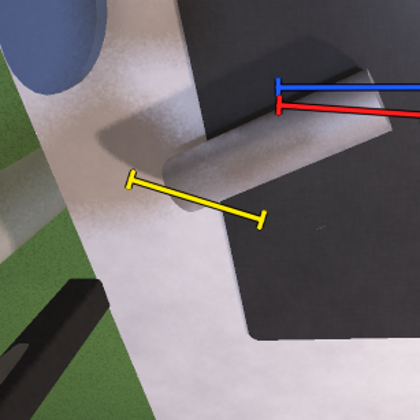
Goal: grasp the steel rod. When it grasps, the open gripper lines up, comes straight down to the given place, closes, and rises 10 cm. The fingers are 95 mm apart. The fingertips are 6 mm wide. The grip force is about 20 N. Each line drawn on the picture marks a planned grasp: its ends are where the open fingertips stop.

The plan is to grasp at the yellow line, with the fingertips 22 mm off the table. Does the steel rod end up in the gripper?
No.
